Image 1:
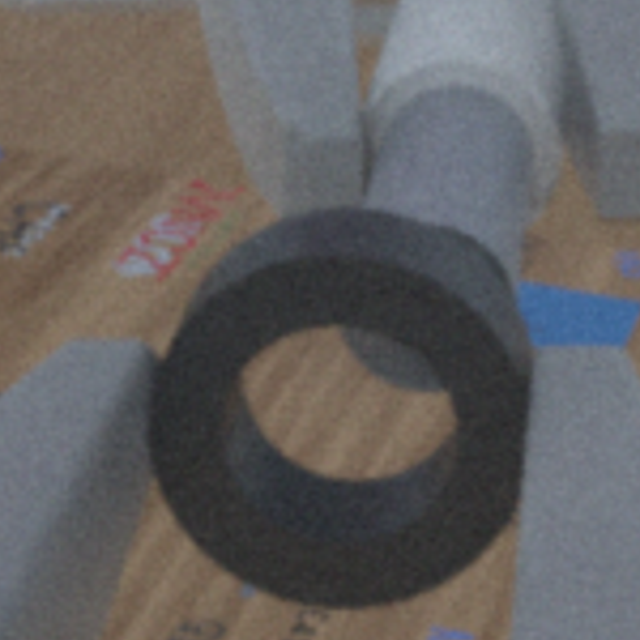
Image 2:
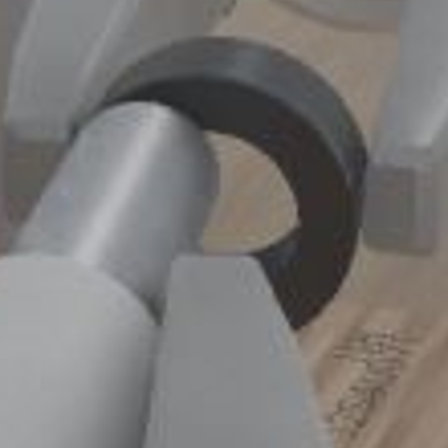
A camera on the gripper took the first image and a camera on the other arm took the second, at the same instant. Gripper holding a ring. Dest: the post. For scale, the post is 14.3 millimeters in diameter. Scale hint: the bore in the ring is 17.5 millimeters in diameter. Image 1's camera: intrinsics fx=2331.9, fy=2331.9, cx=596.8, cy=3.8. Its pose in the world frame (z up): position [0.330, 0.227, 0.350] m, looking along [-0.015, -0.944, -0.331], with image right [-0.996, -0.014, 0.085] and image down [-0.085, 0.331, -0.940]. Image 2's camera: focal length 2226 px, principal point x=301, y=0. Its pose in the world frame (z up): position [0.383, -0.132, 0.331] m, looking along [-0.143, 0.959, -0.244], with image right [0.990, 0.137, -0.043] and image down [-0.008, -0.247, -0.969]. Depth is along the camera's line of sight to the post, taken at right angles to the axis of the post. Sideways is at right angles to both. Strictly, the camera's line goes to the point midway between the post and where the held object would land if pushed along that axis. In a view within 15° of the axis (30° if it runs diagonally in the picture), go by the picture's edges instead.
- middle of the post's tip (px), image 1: x=426, y=309
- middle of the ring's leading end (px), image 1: x=354, y=378
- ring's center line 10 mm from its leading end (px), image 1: x=340, y=433
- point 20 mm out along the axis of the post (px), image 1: x=404, y=416
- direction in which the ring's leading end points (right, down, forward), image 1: [0.01, -0.26, 0.97]
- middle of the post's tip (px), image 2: x=145, y=173
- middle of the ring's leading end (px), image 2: x=206, y=217
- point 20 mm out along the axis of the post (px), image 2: x=184, y=96
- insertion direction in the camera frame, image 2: [-0.13, 0.32, -0.94]
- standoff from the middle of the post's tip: 2.2 mm
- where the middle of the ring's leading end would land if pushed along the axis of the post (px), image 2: x=202, y=227
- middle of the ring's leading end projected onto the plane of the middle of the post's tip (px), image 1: x=357, y=366

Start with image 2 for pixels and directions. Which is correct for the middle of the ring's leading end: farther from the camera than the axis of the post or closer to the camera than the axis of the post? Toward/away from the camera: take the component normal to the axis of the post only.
farther

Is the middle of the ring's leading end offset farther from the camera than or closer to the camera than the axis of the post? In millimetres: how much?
farther, 2.5 mm

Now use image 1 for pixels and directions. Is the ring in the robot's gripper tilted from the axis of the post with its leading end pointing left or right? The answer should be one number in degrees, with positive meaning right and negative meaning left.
0
